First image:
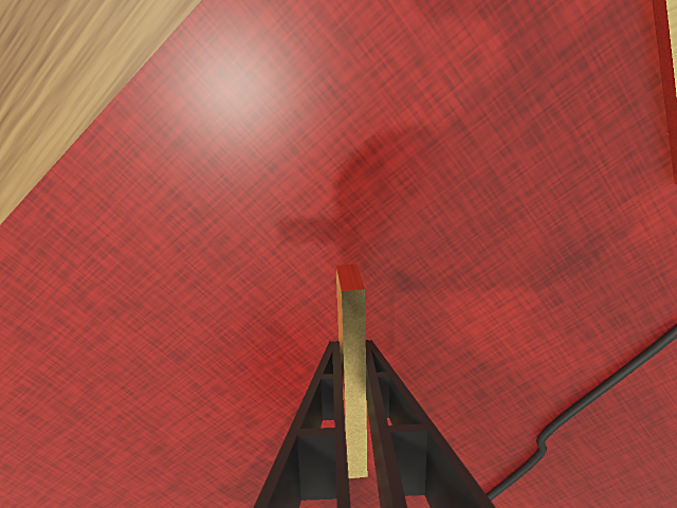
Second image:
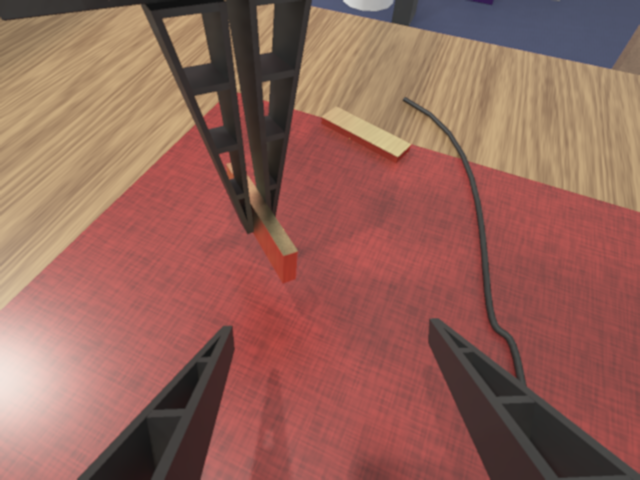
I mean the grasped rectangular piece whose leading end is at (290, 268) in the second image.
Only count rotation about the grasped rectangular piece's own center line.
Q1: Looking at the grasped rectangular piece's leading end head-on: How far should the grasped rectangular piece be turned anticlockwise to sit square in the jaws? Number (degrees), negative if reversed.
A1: 3
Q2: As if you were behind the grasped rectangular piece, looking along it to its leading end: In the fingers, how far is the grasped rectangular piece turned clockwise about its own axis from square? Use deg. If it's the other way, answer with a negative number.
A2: -3
